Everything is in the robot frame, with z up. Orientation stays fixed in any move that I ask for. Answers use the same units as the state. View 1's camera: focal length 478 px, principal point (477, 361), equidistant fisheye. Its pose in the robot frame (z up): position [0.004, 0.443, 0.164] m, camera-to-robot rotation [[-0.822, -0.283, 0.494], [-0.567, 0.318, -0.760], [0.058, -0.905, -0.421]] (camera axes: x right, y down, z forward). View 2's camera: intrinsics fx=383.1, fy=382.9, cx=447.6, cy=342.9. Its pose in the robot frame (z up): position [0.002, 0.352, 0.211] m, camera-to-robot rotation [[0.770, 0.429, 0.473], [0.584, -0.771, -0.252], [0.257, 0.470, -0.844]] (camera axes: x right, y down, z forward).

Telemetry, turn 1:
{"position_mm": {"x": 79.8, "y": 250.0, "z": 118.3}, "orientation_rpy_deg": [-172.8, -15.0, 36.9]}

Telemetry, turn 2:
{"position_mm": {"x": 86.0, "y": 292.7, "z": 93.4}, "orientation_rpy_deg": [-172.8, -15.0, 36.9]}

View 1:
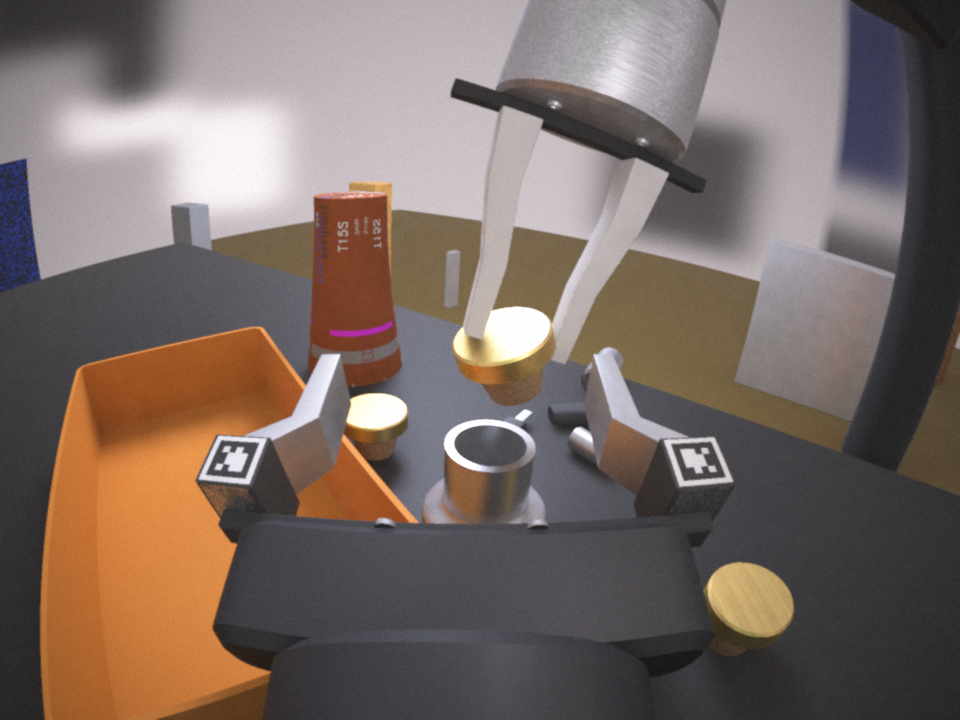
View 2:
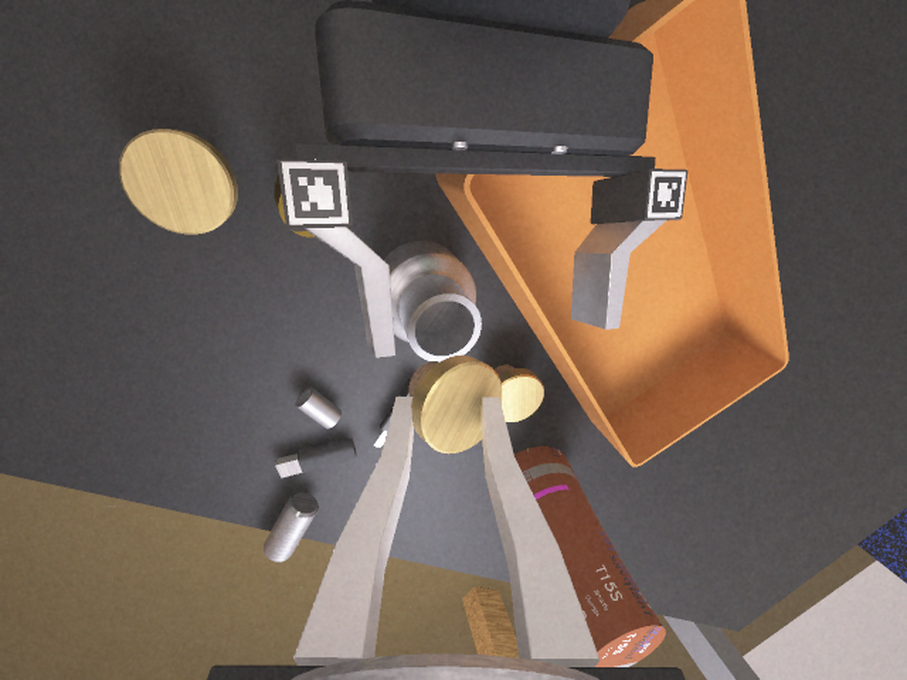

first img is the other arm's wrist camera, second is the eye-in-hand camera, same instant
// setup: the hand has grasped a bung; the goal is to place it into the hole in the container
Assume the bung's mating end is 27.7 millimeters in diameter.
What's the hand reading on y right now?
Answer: 292.7
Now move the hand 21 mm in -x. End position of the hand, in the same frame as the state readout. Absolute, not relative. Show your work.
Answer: Now at {"x": 86.0, "y": 292.7, "z": 93.4}
Move by {"x": -21.0, "y": 0.0, "z": 0.0}
x: 86.0 - 21.0 = 65.0
y: 292.7 + 0.0 = 292.7
z: 93.4 + 0.0 = 93.4
Final answer: {"x": 65.0, "y": 292.7, "z": 93.4}
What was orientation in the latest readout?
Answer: [-172.8, -15.0, 36.9]
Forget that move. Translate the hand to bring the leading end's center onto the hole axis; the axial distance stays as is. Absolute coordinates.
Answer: {"x": 83.1, "y": 314.0, "z": 93.4}
